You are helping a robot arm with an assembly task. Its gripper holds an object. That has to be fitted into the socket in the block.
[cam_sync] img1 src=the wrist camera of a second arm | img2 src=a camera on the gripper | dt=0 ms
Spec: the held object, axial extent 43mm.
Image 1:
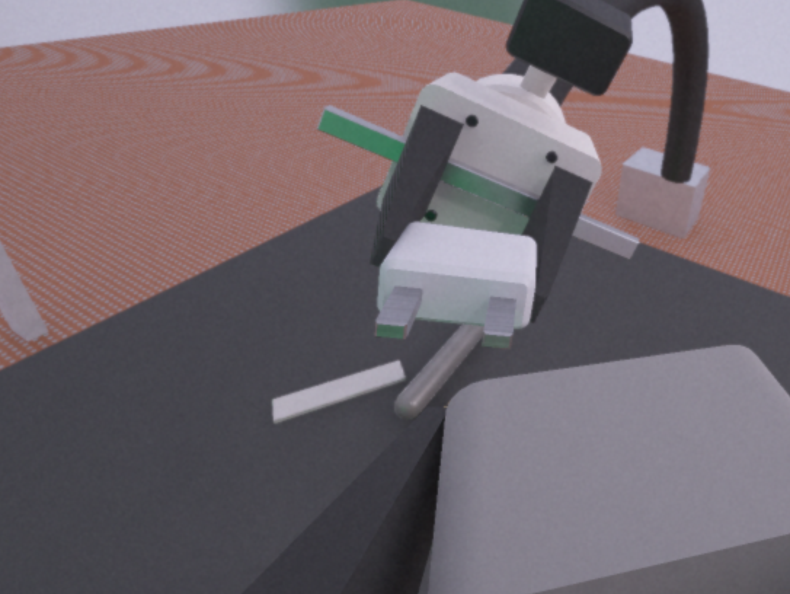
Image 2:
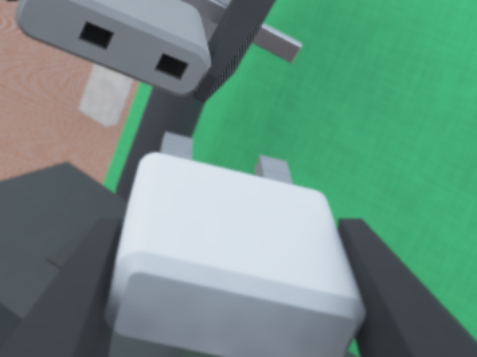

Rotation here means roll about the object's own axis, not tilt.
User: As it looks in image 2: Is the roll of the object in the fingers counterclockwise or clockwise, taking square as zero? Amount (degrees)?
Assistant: 15.9° clockwise
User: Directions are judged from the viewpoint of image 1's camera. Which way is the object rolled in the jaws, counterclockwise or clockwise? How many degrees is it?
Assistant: 15.9° counterclockwise
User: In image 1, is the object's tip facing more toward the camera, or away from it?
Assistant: toward
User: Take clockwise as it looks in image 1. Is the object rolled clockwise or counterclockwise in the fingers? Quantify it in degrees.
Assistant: 15.9° counterclockwise
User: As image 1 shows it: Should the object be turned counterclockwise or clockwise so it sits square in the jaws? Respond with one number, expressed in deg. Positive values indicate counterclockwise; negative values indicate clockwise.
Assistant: -15.9
